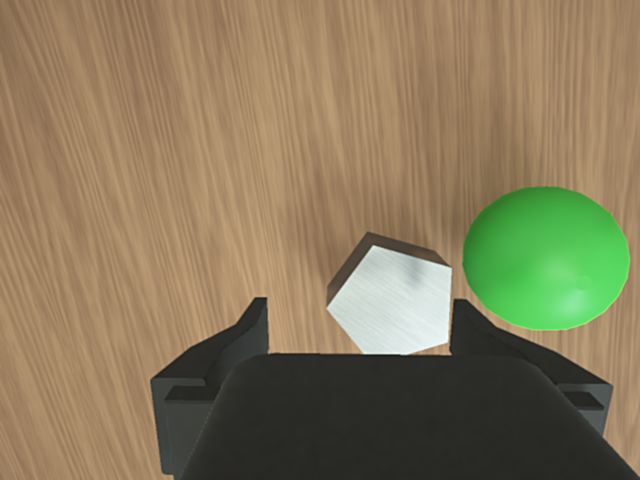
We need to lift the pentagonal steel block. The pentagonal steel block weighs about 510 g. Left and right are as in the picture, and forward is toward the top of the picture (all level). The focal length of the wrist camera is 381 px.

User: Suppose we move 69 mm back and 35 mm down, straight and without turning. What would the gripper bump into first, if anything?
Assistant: Nothing

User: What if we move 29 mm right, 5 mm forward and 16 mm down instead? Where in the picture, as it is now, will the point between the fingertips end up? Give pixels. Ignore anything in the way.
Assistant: (428, 295)

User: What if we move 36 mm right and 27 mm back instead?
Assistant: (450, 388)

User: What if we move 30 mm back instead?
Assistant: (357, 394)

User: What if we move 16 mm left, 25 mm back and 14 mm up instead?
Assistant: (315, 404)
